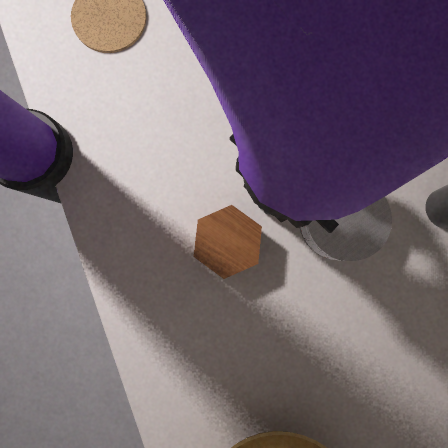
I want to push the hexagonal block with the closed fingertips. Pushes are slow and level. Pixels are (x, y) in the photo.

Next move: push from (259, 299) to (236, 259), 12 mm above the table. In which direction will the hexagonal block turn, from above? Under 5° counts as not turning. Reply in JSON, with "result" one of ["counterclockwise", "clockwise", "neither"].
{"result": "neither"}
